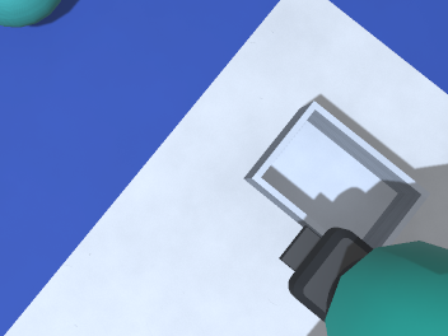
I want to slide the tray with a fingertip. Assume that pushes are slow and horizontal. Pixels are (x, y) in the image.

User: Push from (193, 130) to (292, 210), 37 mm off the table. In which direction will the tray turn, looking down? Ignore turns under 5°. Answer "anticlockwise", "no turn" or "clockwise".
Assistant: anticlockwise

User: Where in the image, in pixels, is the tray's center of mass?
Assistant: (330, 185)

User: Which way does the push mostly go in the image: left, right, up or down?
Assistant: right
